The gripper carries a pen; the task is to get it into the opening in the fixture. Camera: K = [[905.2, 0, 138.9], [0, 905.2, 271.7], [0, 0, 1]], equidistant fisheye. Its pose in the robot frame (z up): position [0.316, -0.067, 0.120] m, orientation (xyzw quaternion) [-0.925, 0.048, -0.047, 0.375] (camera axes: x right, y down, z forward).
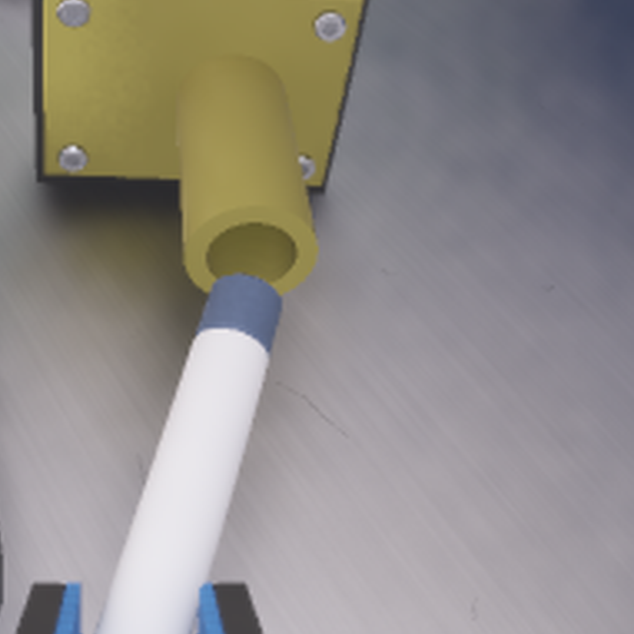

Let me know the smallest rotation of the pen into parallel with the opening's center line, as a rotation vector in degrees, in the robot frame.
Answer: [-5, 1, 17]
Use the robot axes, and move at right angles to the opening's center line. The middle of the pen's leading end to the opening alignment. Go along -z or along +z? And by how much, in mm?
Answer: 2.5 mm -z
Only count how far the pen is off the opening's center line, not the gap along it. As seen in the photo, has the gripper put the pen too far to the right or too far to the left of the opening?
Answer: It has put it too far to the left.
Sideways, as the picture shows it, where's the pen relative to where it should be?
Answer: Too far left
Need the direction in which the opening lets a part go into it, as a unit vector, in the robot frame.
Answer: [0.12, 0.99, 0.00]
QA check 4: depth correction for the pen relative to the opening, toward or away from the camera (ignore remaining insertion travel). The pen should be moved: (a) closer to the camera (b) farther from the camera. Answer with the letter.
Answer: b
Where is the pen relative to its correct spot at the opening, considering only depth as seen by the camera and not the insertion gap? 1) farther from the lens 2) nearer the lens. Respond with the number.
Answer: 2
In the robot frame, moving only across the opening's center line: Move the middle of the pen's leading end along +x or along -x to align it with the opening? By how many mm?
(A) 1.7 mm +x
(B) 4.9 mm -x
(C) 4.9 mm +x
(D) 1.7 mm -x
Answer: A
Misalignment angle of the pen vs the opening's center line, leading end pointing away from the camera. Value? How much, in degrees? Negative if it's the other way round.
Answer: -1.0
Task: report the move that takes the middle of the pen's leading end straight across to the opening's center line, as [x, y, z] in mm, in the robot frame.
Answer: [1.7, -0.2, -2.5]
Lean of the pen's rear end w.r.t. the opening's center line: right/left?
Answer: left
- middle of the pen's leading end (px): (247, 294)
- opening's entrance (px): (251, 256)
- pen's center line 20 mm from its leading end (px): (213, 411)
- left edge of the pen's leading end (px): (219, 291)
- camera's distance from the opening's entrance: 13.6 cm
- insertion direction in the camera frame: [0.00, -0.72, 0.70]
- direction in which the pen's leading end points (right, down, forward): [0.29, -0.73, 0.62]
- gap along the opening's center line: 10.1 mm
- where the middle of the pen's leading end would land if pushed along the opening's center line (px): (242, 244)
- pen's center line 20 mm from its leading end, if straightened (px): (260, 410)
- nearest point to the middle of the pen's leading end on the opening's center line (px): (257, 306)
